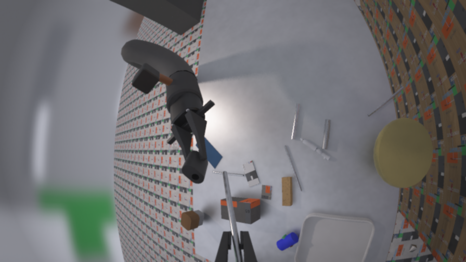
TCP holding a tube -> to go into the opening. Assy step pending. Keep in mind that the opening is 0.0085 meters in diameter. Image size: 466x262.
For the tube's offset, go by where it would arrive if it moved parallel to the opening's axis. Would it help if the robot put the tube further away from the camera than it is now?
Yes
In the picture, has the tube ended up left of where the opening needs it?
No
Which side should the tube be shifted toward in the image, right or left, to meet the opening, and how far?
Left, 30.0 mm
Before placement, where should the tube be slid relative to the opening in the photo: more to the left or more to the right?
It should be slid more to the left.
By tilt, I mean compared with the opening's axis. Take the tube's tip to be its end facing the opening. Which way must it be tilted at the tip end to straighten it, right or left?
right
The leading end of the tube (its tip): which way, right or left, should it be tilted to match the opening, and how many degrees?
Right, 9°
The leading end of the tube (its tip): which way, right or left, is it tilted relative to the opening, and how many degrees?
Left, 9°
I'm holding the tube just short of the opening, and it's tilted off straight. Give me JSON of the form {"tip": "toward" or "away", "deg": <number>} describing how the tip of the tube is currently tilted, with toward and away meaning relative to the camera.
{"tip": "toward", "deg": 3}
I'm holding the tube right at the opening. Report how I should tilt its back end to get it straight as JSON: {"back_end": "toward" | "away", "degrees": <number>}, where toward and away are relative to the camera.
{"back_end": "toward", "degrees": 3}
